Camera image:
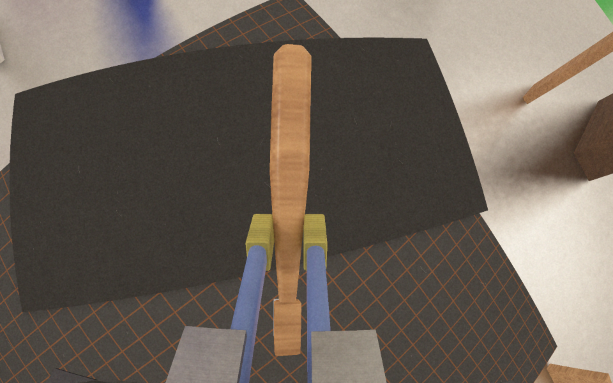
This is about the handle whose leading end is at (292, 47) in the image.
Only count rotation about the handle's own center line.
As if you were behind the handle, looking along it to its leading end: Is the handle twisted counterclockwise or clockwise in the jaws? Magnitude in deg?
12 degrees clockwise
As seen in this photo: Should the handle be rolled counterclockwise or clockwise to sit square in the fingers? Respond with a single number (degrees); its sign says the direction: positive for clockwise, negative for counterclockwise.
-12
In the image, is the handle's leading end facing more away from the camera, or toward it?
away
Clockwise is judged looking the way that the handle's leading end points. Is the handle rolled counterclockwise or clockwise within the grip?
clockwise
